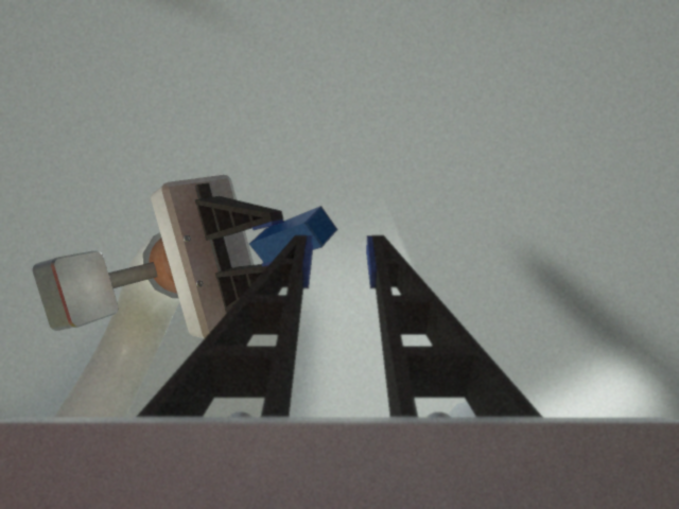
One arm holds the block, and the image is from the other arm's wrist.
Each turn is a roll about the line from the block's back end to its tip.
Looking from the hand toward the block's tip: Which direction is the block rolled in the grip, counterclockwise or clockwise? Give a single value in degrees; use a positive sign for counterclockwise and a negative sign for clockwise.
-25
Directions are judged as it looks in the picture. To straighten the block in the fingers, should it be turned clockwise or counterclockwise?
Clockwise
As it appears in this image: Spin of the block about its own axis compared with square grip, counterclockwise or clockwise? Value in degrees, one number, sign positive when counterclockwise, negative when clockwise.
+25
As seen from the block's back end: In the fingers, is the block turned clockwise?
Yes
